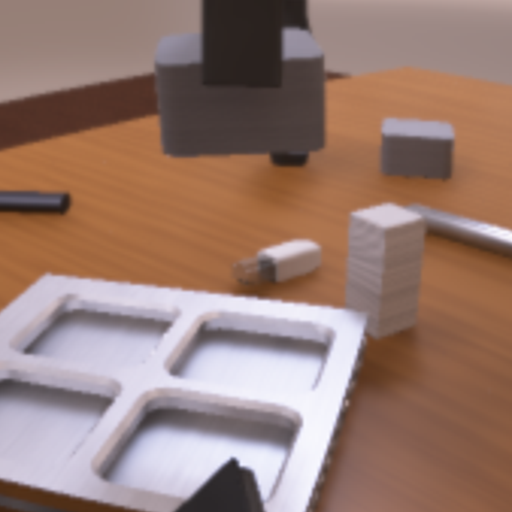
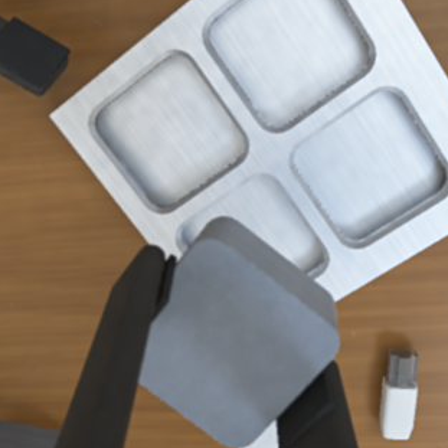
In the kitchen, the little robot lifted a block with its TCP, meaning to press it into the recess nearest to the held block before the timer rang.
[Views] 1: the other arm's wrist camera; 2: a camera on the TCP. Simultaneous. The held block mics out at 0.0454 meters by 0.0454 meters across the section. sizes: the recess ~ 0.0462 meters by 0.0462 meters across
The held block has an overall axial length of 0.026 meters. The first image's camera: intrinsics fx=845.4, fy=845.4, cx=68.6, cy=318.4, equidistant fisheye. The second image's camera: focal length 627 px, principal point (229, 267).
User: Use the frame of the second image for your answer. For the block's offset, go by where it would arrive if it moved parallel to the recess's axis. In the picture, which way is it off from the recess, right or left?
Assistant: left
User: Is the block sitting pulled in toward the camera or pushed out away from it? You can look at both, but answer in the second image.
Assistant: Pulled in toward the camera, 4.8 mm.
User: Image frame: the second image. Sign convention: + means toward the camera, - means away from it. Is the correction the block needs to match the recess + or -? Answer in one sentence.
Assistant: The correction is -.
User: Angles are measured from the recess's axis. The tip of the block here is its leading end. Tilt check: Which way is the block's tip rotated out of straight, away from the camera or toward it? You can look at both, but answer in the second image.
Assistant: The tip is rotated 3° away from the camera.
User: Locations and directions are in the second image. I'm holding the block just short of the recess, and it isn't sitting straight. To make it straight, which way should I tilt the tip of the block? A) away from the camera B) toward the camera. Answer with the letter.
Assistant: B
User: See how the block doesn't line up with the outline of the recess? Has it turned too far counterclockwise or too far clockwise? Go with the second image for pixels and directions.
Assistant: counterclockwise
